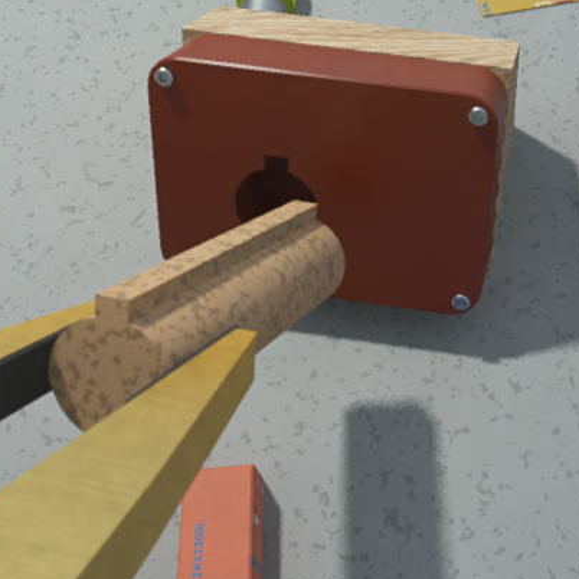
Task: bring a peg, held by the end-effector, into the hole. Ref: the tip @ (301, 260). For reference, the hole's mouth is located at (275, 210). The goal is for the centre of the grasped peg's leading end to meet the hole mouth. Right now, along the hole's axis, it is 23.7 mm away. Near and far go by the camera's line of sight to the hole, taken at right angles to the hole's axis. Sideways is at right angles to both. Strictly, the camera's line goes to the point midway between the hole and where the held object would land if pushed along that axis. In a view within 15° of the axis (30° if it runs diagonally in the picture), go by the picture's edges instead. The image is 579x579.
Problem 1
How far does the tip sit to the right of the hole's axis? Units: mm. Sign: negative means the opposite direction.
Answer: 13.1
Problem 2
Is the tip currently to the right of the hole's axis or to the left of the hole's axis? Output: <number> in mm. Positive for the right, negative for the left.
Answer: 13.1
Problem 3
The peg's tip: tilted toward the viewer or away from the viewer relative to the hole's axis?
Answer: Away
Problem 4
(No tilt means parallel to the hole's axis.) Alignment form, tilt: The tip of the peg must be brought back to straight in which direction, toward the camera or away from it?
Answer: The tip must be brought back 7.5° toward the camera.
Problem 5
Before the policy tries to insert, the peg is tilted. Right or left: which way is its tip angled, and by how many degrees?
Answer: Right, 11.7 degrees
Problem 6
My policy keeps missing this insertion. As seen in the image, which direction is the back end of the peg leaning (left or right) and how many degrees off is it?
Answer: Left, 11.7 degrees
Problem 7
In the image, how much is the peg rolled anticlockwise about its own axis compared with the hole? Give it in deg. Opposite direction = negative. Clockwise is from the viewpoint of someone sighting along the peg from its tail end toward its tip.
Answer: 0.1
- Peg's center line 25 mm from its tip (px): (259, 287)
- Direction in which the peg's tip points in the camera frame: [0.20, -0.24, 0.95]
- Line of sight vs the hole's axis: 31.0 degrees
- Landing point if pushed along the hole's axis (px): (326, 220)
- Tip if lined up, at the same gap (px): (246, 248)
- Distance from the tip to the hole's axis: 14.5 mm
